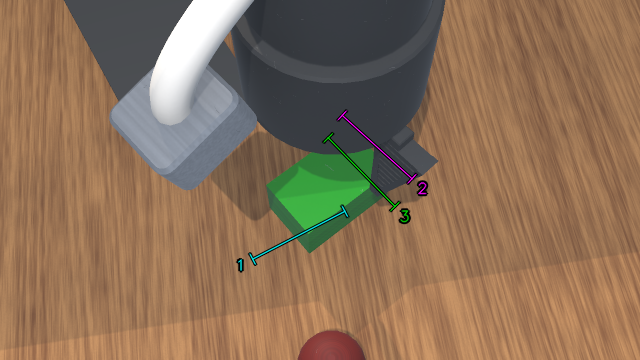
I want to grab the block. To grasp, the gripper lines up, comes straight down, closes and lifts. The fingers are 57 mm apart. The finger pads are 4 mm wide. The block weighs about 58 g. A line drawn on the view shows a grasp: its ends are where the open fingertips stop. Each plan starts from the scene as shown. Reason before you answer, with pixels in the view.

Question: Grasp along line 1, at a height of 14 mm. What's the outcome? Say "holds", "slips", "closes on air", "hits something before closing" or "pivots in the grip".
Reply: Open fingertips: (252, 259) and (344, 211)
Way in: a finger hits the block at (344, 196).
Answer: hits something before closing

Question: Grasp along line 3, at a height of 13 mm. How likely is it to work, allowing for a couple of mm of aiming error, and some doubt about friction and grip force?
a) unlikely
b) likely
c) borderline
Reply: Open fingertips: (328, 137) and (394, 206)
Way in: clear.
The fingers overlap it by 18 mm from their tips.
Width at the pads: 35 mm
Once gripped, the pads press on it head-on.
Weight: about 58 g
Center of mass: (329, 189), 22 mm horizontally from the middle of where it's gripped
The pads can hold that.
Answer: b
